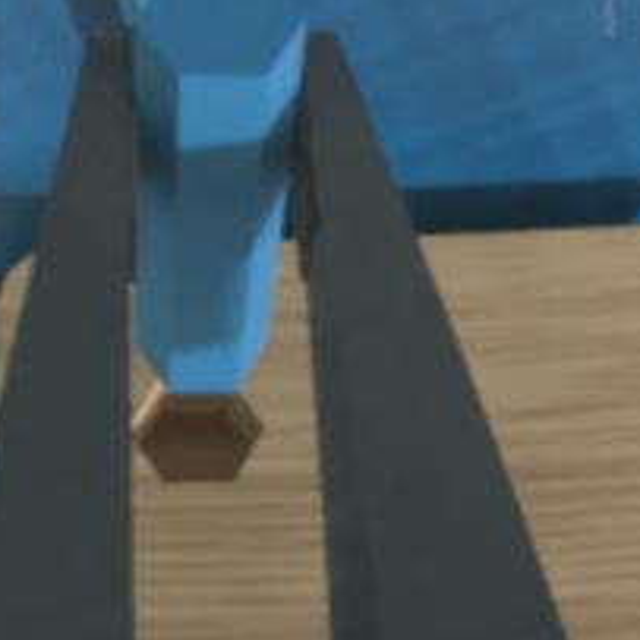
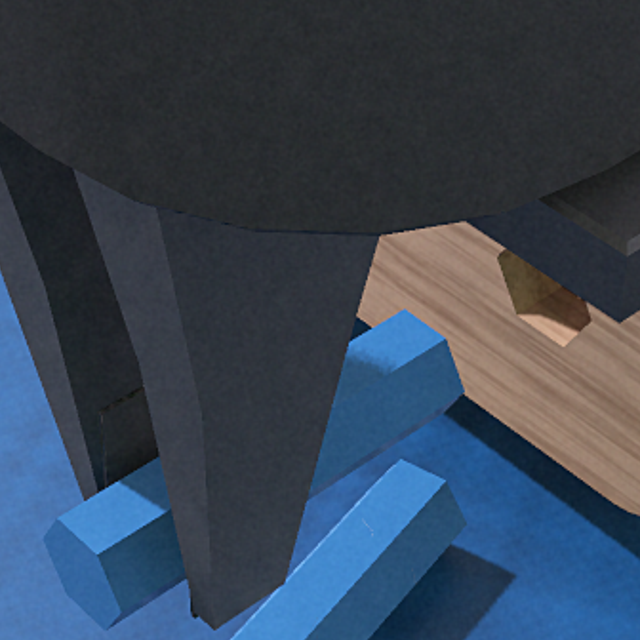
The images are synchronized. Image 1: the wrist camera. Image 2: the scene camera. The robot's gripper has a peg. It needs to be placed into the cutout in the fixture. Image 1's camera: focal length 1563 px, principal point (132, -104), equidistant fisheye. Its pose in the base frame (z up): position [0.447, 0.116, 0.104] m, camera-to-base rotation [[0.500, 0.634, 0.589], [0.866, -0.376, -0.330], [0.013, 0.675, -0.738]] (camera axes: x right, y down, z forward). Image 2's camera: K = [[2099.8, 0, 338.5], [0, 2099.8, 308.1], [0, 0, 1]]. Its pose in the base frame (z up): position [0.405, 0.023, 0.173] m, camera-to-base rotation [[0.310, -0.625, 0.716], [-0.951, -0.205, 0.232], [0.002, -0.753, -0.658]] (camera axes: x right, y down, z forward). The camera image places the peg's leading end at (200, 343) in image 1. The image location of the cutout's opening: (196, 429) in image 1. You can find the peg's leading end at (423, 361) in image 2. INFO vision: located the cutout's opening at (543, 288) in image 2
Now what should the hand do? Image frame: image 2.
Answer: It's lined up and straight, so push it straight in.

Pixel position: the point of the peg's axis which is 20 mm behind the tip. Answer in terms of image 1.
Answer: (208, 211)

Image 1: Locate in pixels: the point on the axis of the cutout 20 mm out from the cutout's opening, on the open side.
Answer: (203, 322)

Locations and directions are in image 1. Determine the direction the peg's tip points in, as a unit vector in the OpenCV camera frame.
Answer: [0.00, 0.74, 0.68]

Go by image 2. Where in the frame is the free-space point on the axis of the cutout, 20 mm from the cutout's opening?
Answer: (403, 376)

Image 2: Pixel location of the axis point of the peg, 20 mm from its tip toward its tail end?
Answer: (270, 457)

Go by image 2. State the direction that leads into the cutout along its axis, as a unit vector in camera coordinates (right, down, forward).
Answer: [0.74, -0.44, 0.51]

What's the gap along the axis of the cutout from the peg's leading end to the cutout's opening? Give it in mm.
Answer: 17.4 mm

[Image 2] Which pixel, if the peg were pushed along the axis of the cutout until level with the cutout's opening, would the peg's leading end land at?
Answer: (545, 285)

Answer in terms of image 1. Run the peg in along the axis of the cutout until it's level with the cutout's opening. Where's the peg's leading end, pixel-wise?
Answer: (194, 434)
